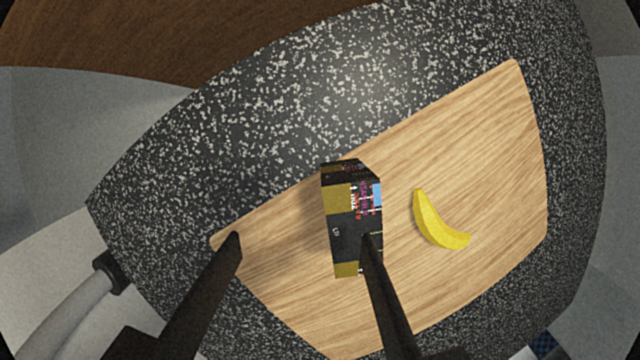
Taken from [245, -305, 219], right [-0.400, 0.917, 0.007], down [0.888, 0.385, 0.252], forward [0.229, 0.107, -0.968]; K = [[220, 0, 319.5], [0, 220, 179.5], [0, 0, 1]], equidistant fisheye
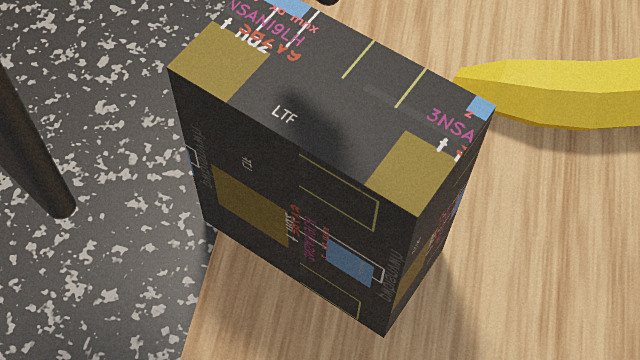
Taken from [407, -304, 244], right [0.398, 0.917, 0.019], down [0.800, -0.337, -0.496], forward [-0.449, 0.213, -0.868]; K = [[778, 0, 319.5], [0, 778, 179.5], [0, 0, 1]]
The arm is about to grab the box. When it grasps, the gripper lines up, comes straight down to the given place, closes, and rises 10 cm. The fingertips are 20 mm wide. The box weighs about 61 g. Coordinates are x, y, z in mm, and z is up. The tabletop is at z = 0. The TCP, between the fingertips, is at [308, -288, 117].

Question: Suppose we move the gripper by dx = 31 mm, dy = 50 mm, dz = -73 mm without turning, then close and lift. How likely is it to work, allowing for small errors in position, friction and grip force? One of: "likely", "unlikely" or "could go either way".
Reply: could go either way
